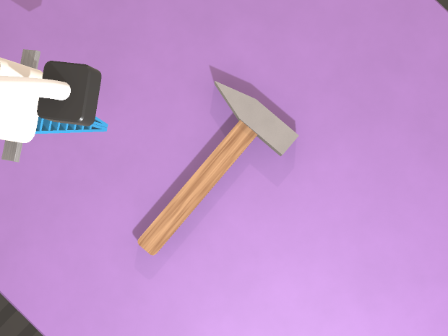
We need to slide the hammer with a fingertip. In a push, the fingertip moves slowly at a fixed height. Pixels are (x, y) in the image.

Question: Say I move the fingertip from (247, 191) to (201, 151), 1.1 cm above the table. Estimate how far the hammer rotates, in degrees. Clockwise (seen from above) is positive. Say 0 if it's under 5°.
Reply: 36
